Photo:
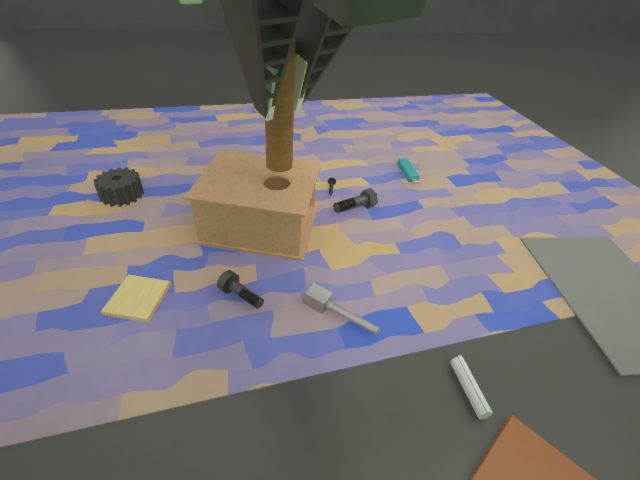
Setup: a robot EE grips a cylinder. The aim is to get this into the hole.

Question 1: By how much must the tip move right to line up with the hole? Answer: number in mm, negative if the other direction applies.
-2.0

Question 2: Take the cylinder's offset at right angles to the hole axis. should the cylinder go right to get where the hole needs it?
no

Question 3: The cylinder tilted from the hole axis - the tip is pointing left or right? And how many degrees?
0°

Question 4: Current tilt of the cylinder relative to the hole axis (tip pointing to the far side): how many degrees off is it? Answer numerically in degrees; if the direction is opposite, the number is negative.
0

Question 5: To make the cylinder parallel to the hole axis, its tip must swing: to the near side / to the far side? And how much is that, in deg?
0°

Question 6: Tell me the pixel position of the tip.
[279, 165]

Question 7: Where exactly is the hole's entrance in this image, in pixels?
[276, 181]

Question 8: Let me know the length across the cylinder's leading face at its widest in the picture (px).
26

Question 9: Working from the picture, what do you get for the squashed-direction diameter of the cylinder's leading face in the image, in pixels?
13

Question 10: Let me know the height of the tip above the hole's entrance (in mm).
14.2

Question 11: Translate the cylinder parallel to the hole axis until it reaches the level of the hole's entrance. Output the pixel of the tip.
[279, 181]
